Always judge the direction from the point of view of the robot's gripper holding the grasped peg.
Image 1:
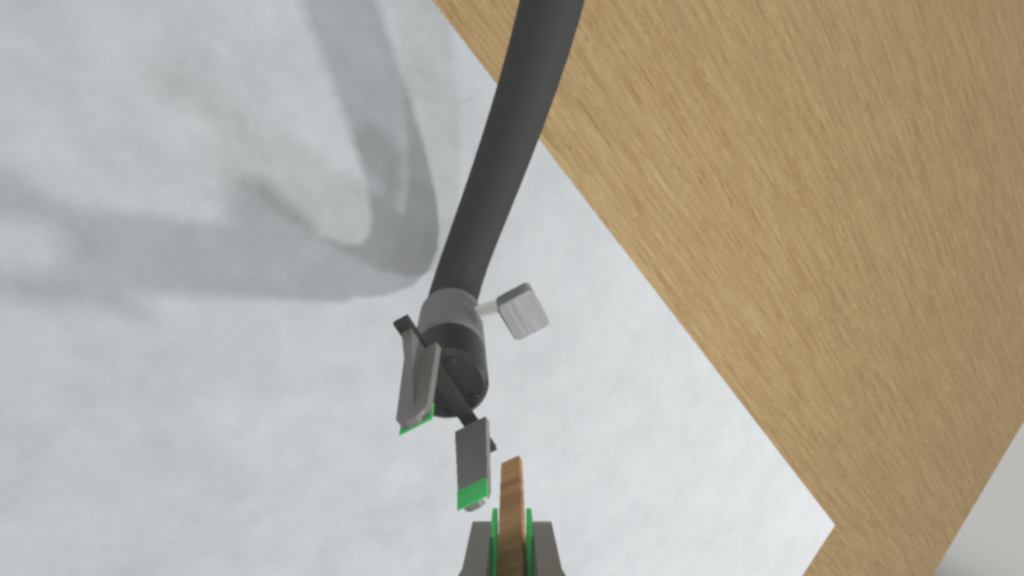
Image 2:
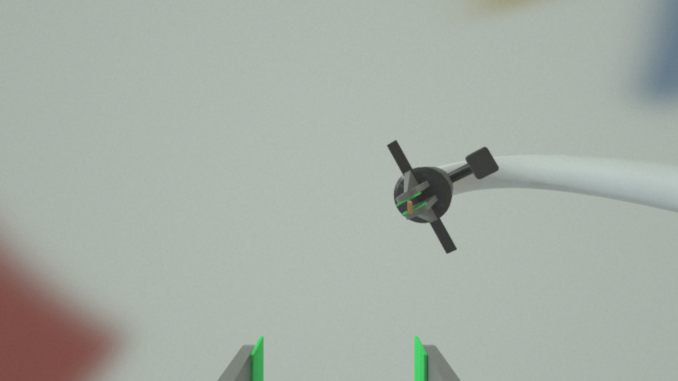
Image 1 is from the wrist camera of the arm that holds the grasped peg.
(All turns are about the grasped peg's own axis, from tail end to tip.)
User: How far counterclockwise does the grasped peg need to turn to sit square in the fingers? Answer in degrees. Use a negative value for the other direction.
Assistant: -26.2
